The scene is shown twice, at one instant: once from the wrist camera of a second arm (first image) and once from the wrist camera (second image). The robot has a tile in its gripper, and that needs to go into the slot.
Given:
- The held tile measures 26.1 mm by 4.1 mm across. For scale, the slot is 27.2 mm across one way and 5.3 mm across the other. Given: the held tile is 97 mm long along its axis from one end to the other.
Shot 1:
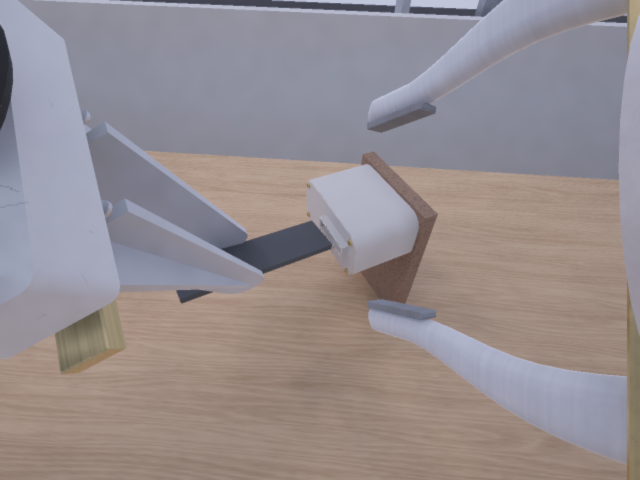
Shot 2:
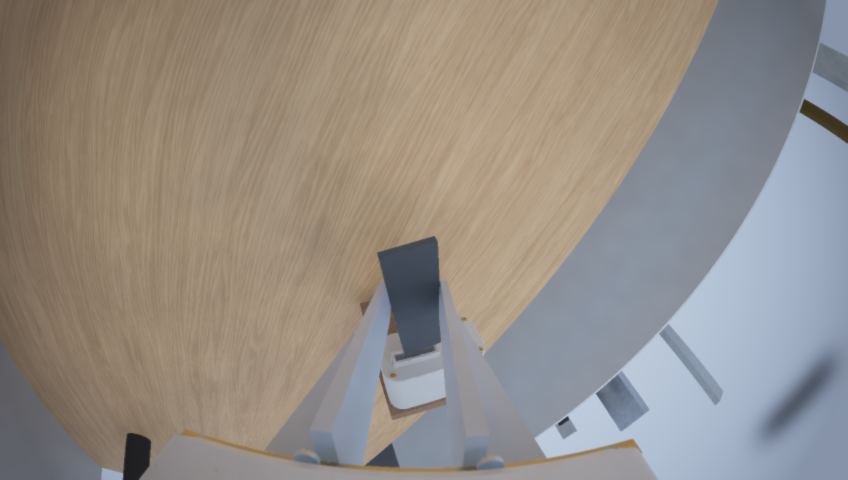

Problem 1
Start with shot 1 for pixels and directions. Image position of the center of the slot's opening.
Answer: (329, 237)

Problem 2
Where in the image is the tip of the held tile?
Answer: (321, 234)

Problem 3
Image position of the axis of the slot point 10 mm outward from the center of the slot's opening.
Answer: (316, 241)

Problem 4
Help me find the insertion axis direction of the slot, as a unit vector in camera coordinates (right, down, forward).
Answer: [0.90, -0.31, 0.31]

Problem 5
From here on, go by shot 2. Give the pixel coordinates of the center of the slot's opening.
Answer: (414, 352)

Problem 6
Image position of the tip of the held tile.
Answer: (422, 345)

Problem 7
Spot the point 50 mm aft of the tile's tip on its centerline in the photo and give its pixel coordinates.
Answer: (416, 306)

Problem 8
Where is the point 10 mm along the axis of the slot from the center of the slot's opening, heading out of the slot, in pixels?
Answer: (414, 344)

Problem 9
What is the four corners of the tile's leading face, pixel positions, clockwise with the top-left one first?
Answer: (402, 349), (439, 337), (441, 342), (404, 354)

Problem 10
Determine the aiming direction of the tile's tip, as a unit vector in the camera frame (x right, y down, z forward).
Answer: [0.06, 0.69, 0.72]

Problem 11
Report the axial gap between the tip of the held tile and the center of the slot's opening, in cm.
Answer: 0.31 cm

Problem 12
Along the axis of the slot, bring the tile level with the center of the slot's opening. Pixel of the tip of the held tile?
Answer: (422, 348)

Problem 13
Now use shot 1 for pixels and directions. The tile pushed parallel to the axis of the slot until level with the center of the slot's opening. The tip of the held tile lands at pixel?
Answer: (325, 232)

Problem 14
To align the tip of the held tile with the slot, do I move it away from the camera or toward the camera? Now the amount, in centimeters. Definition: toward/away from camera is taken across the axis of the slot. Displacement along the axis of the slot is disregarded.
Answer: Toward, 0.49 cm

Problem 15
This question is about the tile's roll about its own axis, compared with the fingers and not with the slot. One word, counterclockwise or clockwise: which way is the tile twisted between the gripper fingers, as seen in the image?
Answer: counterclockwise

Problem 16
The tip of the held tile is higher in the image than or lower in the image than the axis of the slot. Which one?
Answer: Higher

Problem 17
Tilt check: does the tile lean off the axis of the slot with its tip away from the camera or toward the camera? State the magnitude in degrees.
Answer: Away, 8°

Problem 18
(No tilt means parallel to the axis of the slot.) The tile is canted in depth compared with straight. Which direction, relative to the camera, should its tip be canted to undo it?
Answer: Toward the camera

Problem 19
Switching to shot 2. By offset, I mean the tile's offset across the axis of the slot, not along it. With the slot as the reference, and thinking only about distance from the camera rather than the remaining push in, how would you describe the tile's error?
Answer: Further from the camera than the target

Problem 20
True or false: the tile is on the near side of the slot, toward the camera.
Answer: False
